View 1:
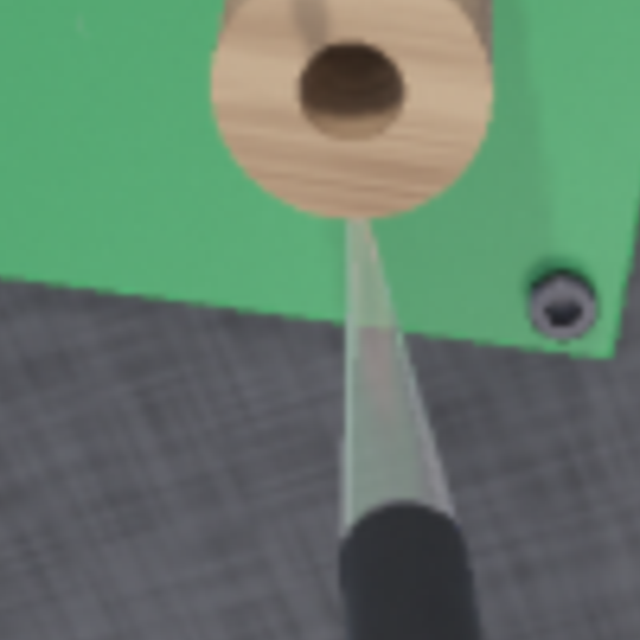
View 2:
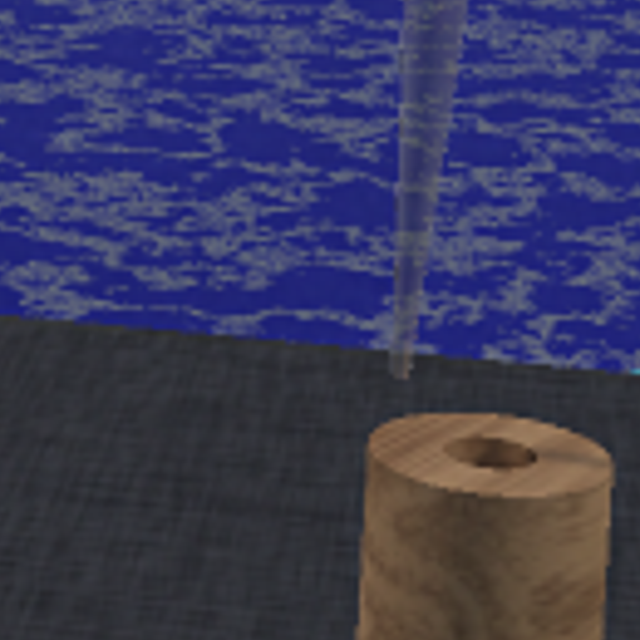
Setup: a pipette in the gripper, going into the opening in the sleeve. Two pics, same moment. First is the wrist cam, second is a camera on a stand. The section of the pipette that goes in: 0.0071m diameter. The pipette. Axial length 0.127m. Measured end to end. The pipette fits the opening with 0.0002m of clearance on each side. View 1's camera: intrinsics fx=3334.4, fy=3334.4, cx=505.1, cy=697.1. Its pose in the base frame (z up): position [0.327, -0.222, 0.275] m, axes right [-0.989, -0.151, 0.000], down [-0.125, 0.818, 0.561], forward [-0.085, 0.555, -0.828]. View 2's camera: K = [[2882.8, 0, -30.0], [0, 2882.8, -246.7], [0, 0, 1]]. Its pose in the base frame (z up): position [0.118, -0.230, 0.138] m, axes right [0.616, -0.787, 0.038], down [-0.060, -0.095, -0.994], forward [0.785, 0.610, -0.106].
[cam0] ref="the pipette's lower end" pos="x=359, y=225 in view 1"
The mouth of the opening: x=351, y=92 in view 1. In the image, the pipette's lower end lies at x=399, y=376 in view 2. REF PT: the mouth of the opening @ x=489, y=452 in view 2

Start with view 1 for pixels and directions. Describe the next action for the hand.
Swing the pipette's back end 5 degrees left and 5 degrees away from the camera, pivoting on its tip. Shift the pipette 1.4 mm left and 7.7 mm towards the camera. Then push it straight in.
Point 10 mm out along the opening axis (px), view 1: x=345, y=153
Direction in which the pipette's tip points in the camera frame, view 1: [-0.09, -0.50, 0.86]
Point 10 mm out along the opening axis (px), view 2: x=496, y=332
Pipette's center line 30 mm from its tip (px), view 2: x=433, y=27
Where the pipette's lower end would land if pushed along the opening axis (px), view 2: x=396, y=435
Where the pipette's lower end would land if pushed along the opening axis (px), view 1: x=362, y=194

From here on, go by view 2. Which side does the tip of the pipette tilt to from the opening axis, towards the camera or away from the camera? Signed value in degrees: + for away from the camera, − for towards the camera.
6

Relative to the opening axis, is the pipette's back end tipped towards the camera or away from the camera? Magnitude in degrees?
Towards, 6 degrees
